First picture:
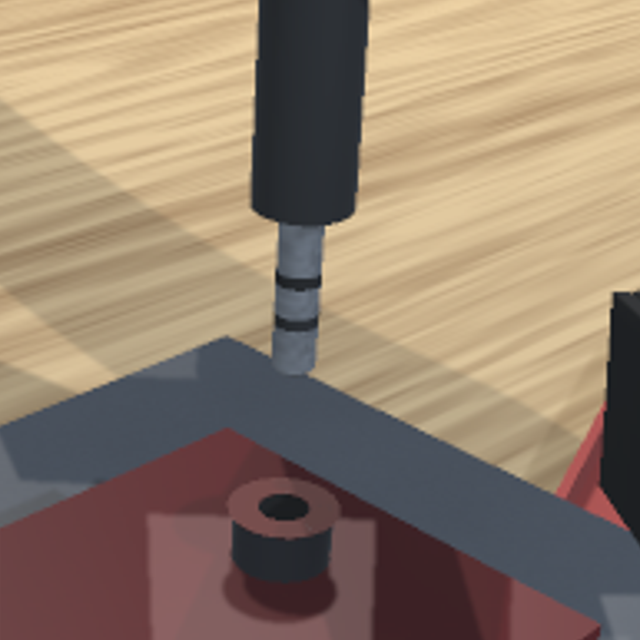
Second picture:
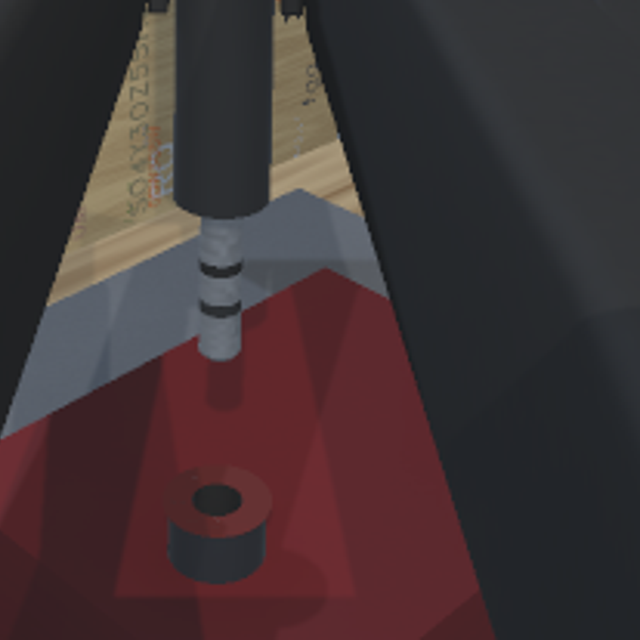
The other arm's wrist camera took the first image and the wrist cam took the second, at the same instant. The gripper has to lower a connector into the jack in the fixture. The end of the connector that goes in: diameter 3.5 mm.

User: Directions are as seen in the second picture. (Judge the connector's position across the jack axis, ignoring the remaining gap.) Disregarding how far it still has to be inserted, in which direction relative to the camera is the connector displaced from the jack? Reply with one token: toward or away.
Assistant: away

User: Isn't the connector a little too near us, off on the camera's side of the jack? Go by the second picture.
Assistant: No

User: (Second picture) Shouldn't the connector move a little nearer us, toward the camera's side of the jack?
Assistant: Yes
